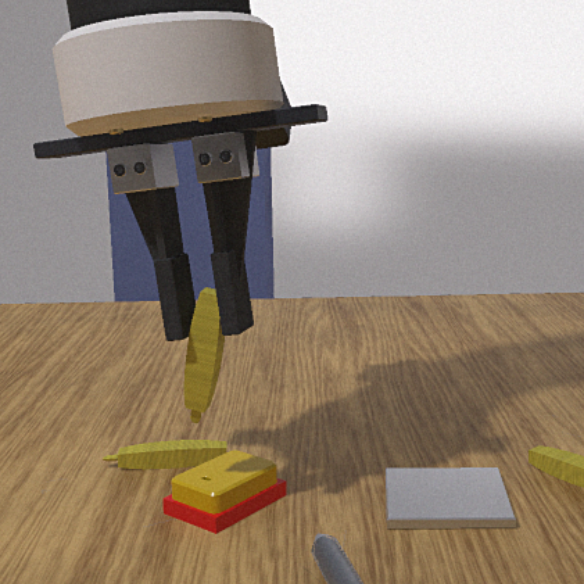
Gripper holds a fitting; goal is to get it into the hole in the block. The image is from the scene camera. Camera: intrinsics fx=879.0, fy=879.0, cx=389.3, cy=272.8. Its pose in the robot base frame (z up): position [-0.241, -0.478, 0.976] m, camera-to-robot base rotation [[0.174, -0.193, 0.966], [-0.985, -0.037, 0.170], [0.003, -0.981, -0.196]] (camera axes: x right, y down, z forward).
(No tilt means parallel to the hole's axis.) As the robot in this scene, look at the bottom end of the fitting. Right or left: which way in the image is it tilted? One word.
left

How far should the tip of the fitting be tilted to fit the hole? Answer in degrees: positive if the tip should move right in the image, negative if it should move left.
+9°

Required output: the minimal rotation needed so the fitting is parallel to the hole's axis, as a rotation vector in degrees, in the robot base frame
[-11, 4, 0]

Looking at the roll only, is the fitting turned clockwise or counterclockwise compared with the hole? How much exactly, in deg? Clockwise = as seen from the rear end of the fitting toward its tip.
Unclear from this view: somewhere between 21° clockwise and 37° counterclockwise. I'd look again from closer, or from another side.

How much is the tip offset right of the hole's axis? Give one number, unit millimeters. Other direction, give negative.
-3.5

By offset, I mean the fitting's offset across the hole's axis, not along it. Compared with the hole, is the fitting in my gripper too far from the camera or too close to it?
It's too close to the camera.

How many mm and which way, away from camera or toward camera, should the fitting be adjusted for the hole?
3.4 mm away from the camera.

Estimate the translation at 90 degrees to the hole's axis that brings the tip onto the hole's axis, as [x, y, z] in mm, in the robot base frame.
[4.5, -1.9, 0.0]

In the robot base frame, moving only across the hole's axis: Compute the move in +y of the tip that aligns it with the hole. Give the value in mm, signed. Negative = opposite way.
-1.9

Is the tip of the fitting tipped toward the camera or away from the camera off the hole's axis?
away

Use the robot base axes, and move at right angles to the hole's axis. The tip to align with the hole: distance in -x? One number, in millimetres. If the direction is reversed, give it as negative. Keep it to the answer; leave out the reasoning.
-4.5

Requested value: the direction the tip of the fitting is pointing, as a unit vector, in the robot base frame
[0.07, 0.20, -0.98]

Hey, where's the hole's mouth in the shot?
x=206, y=478

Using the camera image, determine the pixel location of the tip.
x=195, y=422

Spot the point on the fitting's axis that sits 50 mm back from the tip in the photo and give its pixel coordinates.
x=211, y=307

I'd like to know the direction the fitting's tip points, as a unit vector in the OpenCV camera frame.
[-0.19, 0.94, 0.29]

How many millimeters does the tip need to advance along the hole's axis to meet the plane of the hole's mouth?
26.0 mm

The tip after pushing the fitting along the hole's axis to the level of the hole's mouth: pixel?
x=197, y=482

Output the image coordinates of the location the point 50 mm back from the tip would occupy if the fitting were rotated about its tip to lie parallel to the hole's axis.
x=190, y=301
